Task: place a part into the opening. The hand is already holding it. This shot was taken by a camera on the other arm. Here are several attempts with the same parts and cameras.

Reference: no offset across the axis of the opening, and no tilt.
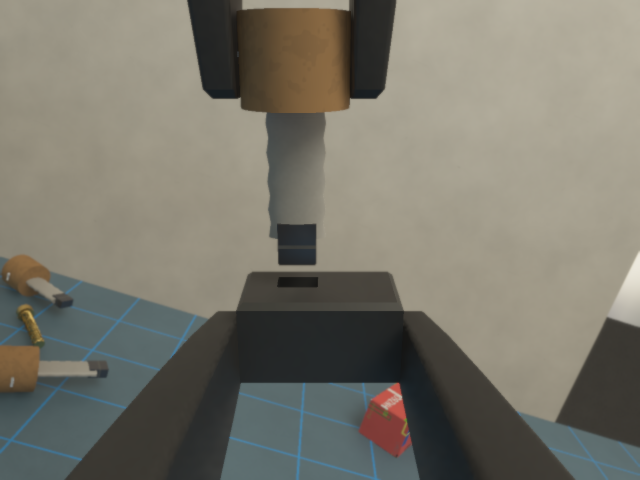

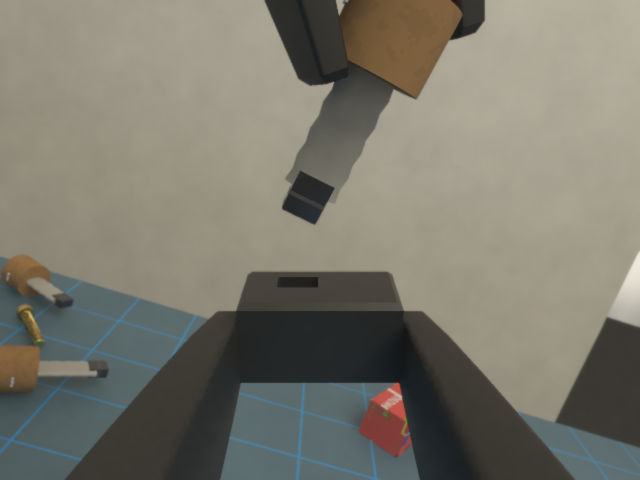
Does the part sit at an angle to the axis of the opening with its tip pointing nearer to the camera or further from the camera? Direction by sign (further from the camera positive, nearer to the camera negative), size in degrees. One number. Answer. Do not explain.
-1

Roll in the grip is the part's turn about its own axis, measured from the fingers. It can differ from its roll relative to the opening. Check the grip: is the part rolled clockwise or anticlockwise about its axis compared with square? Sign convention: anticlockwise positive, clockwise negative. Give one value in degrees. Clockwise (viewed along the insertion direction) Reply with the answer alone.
-27

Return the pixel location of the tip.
(298, 214)

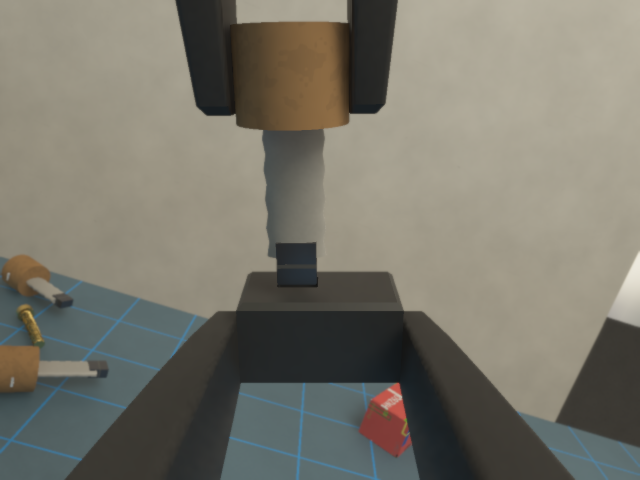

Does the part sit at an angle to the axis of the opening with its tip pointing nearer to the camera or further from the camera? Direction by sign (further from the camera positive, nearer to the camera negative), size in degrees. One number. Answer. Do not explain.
0

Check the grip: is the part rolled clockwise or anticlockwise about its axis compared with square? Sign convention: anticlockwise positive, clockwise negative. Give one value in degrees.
0

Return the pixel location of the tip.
(297, 280)

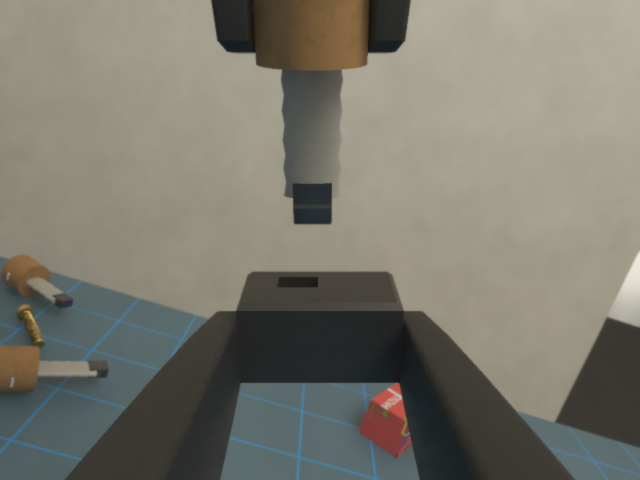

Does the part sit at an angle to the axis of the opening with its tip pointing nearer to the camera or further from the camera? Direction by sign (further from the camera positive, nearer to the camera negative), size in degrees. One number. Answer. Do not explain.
5

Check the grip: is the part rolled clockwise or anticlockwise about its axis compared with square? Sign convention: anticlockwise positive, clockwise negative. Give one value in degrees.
0

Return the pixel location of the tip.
(312, 220)

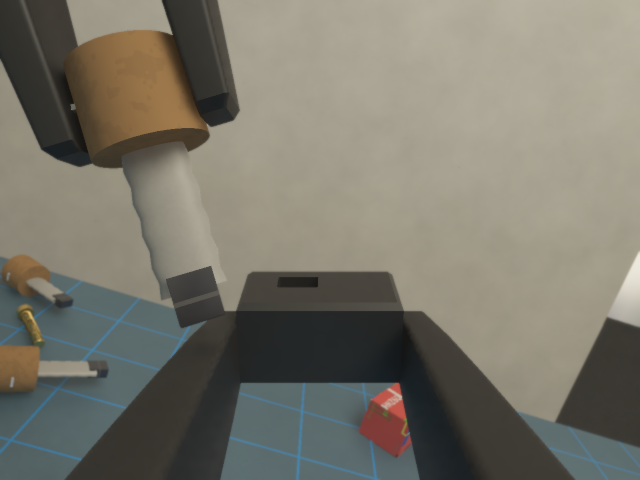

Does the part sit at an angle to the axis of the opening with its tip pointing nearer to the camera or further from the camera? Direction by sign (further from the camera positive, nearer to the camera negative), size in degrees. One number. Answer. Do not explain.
-22

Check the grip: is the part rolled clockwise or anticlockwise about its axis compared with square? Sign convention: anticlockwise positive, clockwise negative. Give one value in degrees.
13

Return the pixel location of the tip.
(203, 320)
